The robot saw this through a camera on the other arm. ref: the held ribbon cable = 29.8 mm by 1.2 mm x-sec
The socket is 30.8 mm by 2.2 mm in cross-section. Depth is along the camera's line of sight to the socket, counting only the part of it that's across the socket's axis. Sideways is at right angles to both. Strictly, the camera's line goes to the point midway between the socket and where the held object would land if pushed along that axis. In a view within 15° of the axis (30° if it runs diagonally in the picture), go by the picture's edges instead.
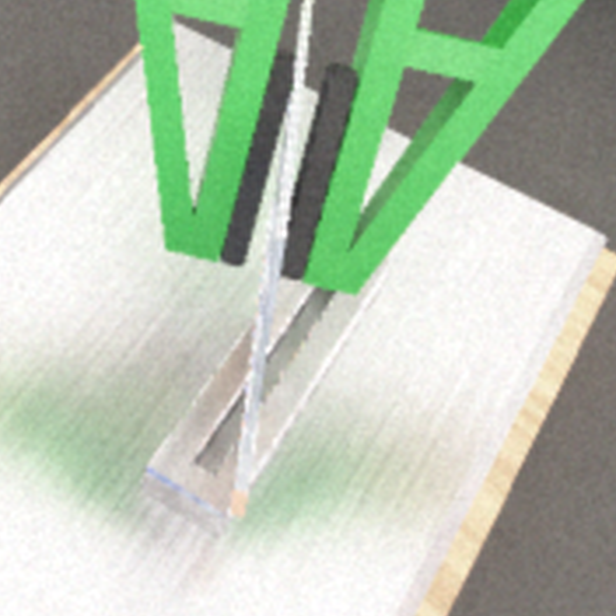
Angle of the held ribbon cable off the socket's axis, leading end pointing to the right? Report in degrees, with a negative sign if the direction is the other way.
7
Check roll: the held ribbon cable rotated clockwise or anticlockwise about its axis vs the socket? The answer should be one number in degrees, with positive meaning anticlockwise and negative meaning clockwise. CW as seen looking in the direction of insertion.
22
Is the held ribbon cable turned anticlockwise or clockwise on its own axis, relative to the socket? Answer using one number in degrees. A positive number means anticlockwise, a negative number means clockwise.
22
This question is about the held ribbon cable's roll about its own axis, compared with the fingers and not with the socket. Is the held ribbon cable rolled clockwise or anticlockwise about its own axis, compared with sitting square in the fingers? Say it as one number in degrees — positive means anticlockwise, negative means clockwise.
0
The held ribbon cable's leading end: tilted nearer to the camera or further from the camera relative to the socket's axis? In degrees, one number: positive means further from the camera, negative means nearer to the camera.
-1
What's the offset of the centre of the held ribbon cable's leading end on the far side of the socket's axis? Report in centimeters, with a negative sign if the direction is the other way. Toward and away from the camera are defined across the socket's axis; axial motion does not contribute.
-0.52
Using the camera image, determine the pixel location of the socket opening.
(279, 356)
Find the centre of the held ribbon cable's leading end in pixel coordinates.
(253, 380)
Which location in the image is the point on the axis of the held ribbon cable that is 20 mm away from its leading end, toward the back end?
(275, 241)
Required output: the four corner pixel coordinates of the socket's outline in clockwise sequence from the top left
(336, 253), (355, 263), (213, 473), (192, 460)
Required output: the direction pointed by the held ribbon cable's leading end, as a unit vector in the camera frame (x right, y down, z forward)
[0.03, 0.68, 0.73]
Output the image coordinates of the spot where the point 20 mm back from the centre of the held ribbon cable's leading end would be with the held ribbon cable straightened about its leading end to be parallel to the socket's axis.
(300, 254)
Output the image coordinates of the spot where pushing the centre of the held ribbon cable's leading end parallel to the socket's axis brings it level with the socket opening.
(250, 391)
